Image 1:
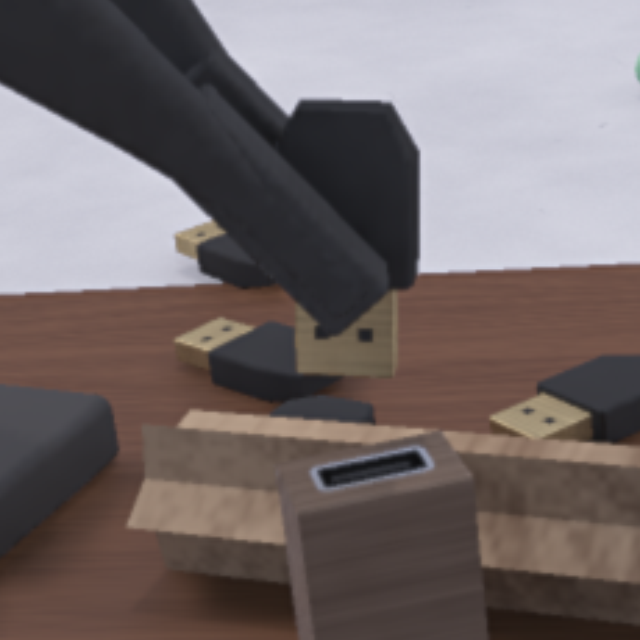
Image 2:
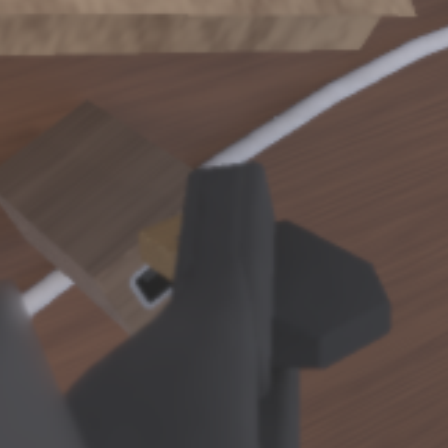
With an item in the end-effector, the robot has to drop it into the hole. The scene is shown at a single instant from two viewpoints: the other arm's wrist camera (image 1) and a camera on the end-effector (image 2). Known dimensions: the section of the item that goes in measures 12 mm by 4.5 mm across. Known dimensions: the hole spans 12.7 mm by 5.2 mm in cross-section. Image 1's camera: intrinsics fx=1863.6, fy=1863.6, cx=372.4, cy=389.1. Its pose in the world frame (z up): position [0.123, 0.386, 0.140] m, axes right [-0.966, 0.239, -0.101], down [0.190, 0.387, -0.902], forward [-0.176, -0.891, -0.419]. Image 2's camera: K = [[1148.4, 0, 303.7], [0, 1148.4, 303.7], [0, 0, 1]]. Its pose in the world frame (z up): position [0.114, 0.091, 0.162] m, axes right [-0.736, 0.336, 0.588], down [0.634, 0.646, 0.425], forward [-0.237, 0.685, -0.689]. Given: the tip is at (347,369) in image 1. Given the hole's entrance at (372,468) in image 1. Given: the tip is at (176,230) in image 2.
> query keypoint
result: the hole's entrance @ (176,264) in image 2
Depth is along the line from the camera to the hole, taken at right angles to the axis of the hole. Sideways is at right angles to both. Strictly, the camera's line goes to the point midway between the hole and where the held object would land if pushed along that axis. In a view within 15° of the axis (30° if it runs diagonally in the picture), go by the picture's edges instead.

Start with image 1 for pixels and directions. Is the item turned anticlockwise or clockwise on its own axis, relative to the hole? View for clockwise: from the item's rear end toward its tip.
Clockwise

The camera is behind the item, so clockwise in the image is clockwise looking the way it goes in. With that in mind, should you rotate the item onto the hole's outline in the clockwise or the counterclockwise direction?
Rotate it in the counterclockwise direction.

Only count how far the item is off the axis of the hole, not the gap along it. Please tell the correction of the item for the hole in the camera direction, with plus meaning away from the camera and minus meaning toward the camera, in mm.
-11.0 mm

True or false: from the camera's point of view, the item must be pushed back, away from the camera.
False

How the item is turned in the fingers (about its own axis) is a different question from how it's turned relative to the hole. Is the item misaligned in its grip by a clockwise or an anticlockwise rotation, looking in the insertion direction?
Clockwise

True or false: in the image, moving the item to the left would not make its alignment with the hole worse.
False

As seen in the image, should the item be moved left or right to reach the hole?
Right

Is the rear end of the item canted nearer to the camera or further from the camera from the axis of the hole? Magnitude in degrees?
Nearer, 1 deg
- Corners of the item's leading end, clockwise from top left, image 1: (302,358), (398,364), (393,379), (295,374)
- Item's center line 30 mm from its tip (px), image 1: (343,133)
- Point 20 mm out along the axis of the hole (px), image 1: (354,314)
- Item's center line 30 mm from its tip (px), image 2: (335,323)
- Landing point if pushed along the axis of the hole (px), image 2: (144,206)
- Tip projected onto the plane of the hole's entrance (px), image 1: (354,430)
